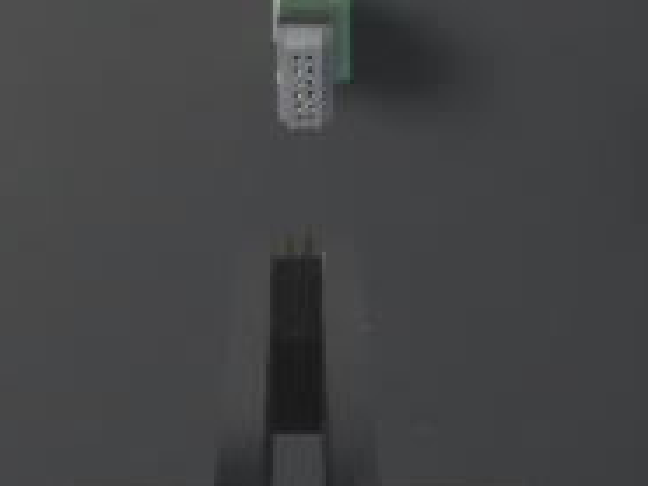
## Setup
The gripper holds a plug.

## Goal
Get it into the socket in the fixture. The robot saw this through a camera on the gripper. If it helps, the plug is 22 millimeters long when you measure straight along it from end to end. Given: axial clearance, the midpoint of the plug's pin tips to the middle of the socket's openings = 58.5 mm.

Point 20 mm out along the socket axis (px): (301, 135)
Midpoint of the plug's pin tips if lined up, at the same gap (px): (294, 263)
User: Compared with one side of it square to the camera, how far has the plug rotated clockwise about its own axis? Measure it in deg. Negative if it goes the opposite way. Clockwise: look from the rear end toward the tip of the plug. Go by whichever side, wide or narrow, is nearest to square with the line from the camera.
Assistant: -0.3
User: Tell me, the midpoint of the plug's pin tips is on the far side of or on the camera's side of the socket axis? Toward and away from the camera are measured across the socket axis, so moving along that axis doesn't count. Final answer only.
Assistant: Far side
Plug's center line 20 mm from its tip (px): (297, 376)
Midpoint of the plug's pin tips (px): (297, 275)
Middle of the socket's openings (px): (304, 89)
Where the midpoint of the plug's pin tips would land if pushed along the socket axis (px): (306, 98)
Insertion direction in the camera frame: [0.03, -0.40, 0.92]
